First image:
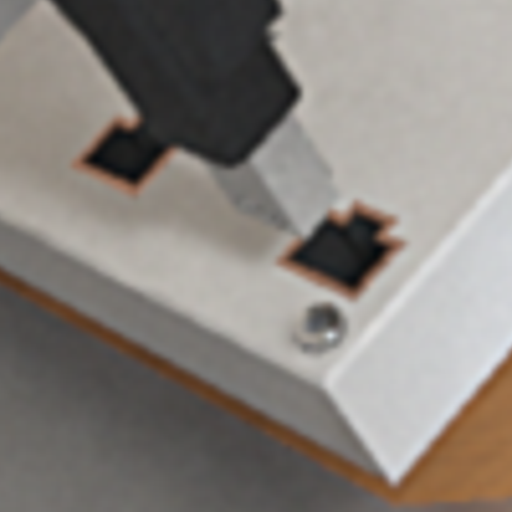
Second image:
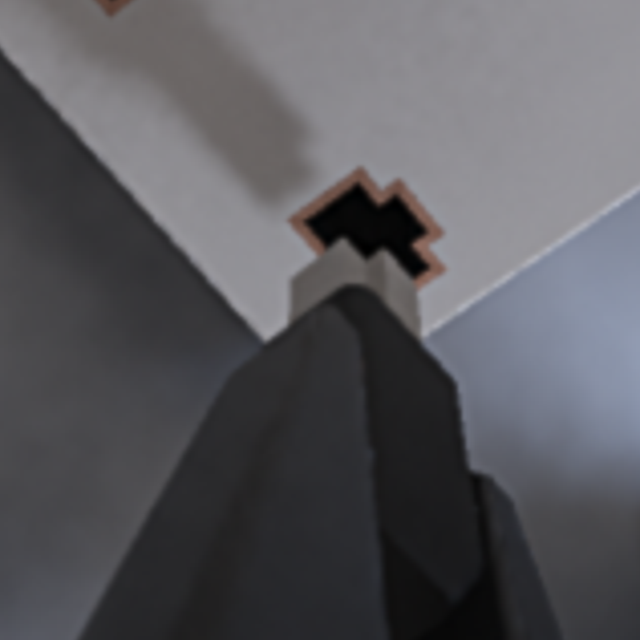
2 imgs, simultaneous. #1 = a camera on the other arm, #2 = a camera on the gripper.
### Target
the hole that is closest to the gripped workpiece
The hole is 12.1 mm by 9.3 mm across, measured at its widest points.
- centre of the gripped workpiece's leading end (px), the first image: (289, 205)
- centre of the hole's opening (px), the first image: (339, 253)
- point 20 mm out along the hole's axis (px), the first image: (262, 138)
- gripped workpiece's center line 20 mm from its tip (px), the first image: (208, 85)
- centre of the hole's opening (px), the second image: (367, 244)
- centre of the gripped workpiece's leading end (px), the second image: (355, 299)
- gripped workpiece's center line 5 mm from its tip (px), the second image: (356, 322)
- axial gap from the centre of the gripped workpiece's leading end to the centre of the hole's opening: 10.5 mm
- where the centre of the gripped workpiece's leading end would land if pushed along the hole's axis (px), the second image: (353, 254)
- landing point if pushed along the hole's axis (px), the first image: (329, 264)

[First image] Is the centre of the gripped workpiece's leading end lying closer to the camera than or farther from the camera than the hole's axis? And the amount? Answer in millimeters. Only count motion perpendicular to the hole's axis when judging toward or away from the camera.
closer, 0.6 mm

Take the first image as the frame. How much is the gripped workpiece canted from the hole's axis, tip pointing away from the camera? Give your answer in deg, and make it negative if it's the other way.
0
